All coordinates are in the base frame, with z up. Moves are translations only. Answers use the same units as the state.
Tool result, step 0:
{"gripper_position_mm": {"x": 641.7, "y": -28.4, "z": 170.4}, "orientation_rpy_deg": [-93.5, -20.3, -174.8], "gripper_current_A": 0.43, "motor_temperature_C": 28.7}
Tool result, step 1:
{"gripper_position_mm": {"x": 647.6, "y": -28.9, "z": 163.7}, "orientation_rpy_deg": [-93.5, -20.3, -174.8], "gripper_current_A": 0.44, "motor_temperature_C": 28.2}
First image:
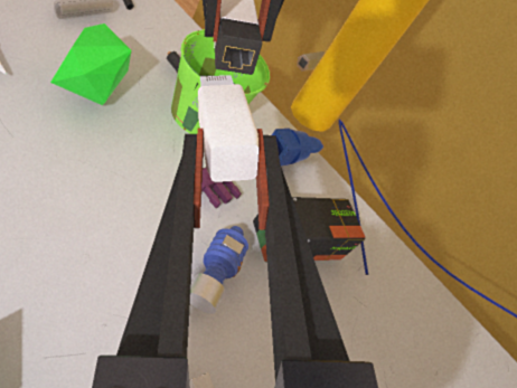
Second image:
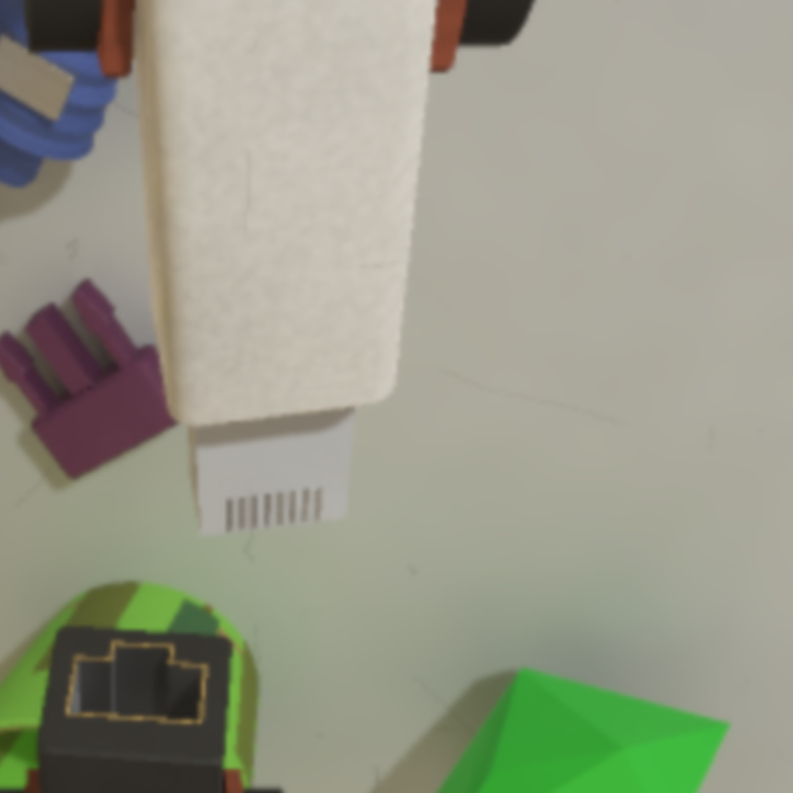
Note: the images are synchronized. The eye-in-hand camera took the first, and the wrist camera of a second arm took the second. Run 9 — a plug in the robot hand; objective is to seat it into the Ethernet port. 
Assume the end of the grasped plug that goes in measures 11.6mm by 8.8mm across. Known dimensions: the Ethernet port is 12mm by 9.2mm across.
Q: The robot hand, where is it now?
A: {"x": 647.6, "y": -28.9, "z": 163.7}
